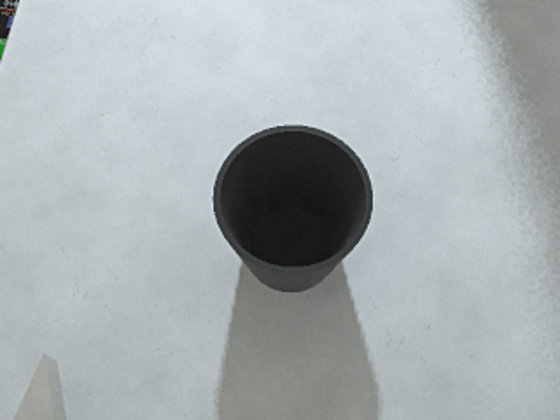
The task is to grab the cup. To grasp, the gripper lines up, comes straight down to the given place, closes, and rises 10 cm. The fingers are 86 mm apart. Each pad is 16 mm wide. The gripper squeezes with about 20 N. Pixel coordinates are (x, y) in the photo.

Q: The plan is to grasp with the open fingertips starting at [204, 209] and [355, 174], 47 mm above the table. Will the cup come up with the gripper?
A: Yes
